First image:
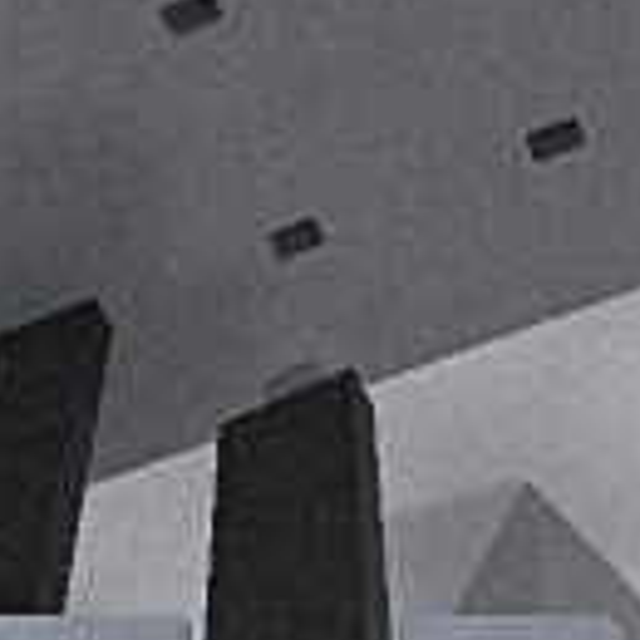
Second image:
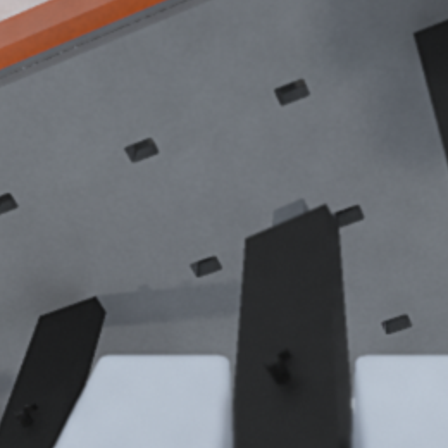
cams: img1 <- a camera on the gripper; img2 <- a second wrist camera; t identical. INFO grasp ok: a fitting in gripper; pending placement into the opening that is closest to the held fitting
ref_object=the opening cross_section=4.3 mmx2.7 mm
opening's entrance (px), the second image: (292, 92)
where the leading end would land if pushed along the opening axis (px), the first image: (293, 209)
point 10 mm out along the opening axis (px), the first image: (297, 296)
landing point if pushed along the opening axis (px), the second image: (293, 110)
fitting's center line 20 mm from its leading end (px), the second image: (291, 318)
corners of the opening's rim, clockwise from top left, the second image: (273, 89), (303, 77), (311, 95), (281, 106)
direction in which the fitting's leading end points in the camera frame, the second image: [0.00, -0.54, 0.84]
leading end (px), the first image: (296, 379)
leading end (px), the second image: (292, 211)
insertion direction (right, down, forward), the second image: [0.01, -0.53, 0.85]
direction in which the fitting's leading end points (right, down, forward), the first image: [0.00, -0.54, 0.84]
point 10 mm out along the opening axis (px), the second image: (291, 124)
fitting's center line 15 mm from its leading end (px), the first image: (296, 506)

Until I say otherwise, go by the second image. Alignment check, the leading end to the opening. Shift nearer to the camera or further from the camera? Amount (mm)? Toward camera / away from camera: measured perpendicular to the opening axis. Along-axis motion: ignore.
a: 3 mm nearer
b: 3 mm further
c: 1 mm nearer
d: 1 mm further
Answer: a
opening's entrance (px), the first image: (296, 238)
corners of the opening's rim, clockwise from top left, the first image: (265, 234), (314, 215), (326, 243), (278, 261)

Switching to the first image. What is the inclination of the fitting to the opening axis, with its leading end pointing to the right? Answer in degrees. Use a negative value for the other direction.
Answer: 0
